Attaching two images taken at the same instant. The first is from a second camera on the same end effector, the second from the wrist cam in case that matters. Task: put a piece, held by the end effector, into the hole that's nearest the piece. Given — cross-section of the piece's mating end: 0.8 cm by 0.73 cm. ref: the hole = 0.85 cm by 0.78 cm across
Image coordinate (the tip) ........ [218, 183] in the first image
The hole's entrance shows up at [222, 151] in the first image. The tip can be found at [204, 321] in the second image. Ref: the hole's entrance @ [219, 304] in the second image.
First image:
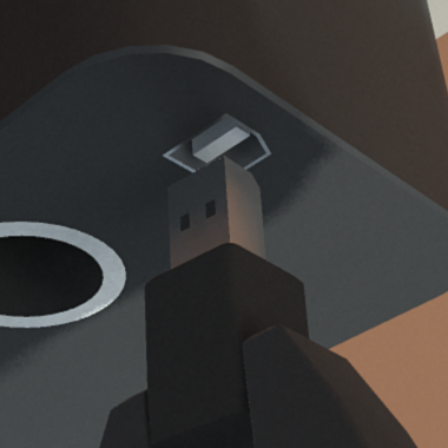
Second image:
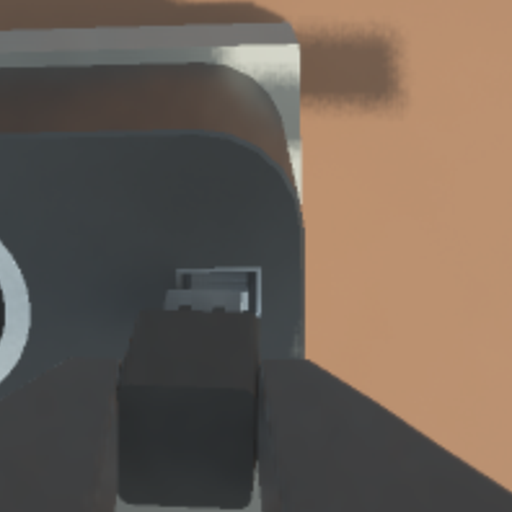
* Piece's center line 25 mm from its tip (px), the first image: [232, 397]
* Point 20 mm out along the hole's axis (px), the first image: [238, 313]
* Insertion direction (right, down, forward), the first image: [-0.10, -0.87, 0.47]
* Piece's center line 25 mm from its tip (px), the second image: [188, 424]
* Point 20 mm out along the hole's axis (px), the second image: [218, 378]
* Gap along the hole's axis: 0.30 cm
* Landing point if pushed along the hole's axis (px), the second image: [204, 311]
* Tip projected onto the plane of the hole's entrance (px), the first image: [215, 161]
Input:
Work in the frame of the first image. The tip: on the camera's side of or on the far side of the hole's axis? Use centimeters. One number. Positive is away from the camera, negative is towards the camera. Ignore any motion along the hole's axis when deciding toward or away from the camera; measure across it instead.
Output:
0.16
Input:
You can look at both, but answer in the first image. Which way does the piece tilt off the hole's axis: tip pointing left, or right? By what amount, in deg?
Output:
Right, 2°
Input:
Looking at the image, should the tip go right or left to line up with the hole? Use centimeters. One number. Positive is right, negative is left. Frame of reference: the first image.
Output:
0.08
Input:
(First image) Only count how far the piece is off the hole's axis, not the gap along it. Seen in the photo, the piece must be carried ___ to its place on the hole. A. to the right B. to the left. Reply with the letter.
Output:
A
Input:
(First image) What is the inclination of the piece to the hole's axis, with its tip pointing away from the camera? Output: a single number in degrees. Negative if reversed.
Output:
-2
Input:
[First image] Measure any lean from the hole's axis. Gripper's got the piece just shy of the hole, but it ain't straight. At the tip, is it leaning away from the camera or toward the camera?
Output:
Toward
